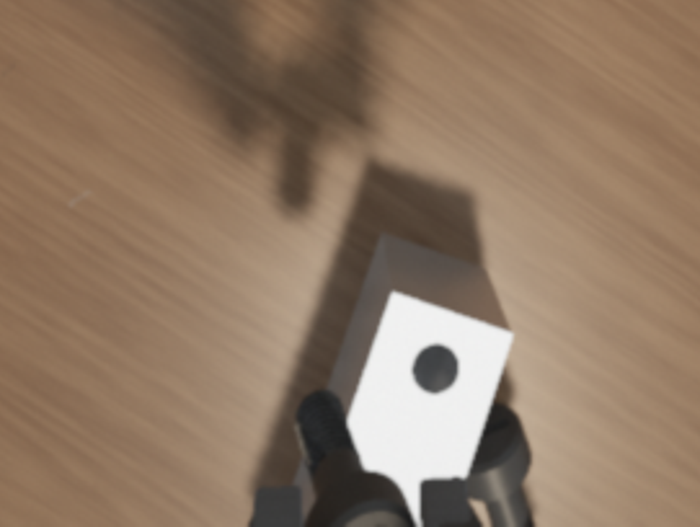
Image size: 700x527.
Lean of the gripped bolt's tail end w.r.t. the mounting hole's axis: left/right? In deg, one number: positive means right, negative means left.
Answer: 12.1
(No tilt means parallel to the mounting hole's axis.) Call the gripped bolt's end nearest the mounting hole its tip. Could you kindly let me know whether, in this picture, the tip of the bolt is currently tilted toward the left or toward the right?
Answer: The tip is tilted toward the left.
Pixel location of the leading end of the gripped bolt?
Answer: (318, 414)
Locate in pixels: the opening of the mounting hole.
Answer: (435, 368)
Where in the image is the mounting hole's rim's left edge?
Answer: (411, 373)
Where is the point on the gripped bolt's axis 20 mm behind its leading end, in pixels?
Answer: (351, 516)
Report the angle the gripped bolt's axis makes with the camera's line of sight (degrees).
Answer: 36.5°
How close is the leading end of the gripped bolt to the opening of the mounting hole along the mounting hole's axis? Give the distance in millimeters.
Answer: 7.9 mm
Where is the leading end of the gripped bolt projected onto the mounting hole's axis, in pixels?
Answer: (443, 402)
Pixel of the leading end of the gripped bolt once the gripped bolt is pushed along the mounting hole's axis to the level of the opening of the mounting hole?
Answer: (317, 379)
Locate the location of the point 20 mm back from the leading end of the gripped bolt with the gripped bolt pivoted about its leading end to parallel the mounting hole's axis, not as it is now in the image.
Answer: (320, 523)
